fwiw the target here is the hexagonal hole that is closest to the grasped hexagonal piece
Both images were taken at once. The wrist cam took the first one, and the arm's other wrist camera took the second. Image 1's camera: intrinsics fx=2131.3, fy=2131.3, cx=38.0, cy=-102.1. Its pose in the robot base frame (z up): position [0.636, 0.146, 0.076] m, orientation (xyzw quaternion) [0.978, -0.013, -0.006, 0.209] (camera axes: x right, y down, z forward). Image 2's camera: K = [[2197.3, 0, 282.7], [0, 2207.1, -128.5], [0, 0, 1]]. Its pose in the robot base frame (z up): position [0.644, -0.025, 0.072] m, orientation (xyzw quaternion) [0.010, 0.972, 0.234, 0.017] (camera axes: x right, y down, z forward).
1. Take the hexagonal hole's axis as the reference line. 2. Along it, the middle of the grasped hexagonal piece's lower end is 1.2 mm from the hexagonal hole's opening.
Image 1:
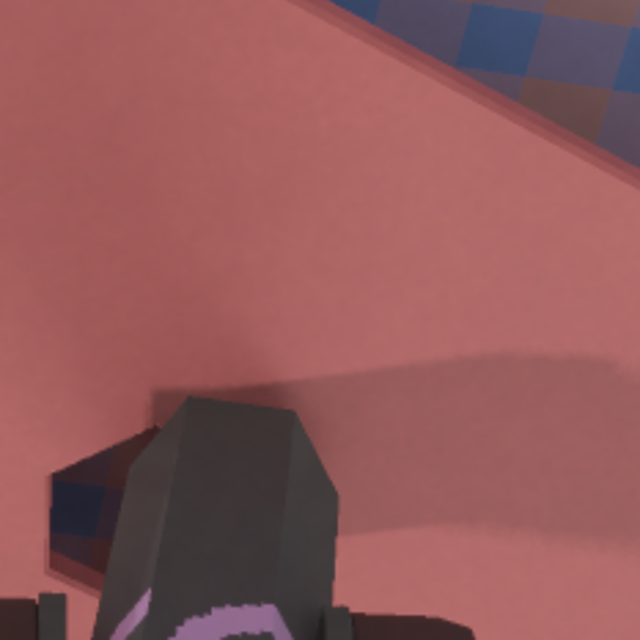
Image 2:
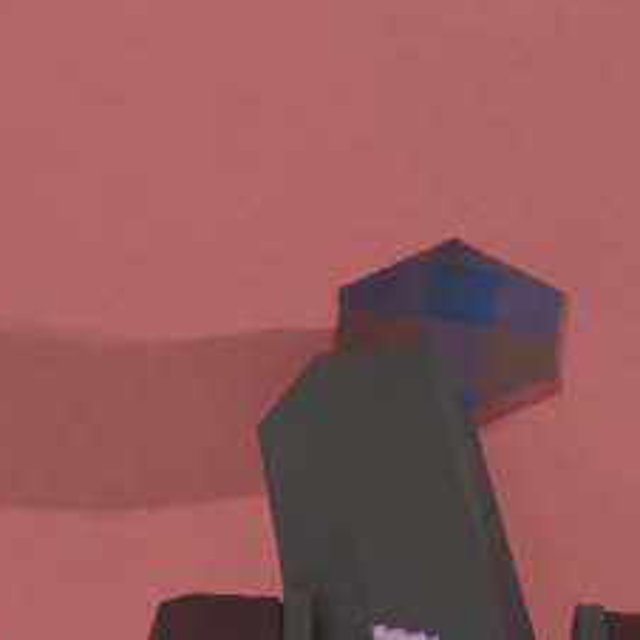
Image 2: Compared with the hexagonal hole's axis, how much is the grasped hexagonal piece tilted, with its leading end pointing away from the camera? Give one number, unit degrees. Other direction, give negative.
-6
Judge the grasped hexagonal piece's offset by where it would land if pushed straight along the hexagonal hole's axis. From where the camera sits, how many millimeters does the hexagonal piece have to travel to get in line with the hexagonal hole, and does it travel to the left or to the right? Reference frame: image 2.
5.0 mm, to the right
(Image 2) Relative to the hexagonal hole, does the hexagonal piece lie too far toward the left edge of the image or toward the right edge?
It lies too far toward the left edge.
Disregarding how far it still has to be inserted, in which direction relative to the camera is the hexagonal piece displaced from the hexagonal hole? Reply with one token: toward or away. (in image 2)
away
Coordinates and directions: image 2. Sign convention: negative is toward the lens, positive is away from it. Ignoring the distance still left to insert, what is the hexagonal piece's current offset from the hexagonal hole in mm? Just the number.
4.2
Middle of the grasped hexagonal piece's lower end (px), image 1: (234, 481)
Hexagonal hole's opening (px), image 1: (153, 526)
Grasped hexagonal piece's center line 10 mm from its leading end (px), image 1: (219, 583)
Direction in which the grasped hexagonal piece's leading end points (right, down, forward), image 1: [0.17, -0.31, 0.94]
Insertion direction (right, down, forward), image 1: [0.01, -0.41, 0.91]
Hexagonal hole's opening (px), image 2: (448, 346)
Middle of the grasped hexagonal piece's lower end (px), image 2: (365, 419)
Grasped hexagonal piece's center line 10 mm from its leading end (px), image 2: (395, 557)
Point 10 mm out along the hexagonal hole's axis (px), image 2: (456, 468)
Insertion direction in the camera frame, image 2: [0.03, -0.46, 0.89]
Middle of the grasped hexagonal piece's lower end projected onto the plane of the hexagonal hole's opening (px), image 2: (364, 405)
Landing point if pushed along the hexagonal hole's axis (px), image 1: (232, 468)
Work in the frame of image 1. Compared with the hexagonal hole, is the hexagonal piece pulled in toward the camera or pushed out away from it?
Pulled in
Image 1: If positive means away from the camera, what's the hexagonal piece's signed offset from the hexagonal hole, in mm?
-3.9 mm
